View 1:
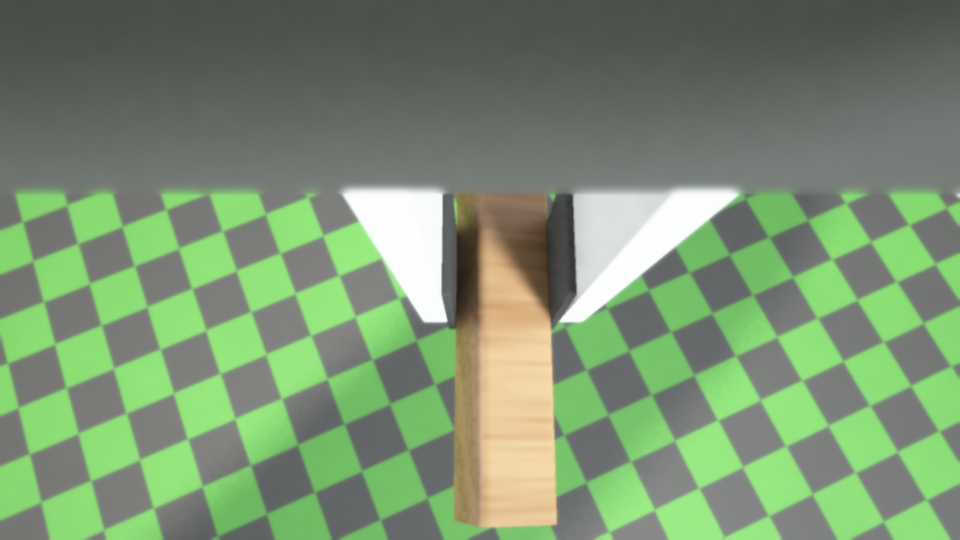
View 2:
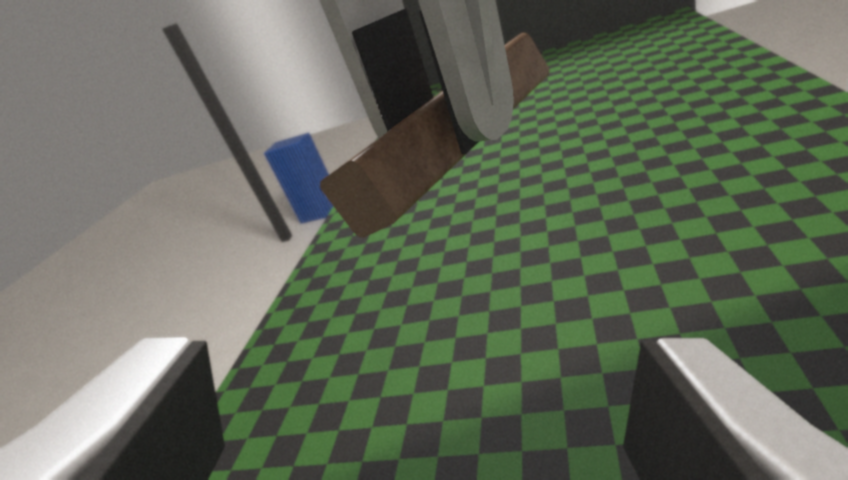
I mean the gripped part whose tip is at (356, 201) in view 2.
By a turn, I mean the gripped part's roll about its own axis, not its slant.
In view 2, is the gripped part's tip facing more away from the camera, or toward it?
Toward
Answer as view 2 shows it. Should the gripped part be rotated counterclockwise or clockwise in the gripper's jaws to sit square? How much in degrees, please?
21° clockwise
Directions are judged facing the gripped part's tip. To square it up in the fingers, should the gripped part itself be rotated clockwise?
Yes
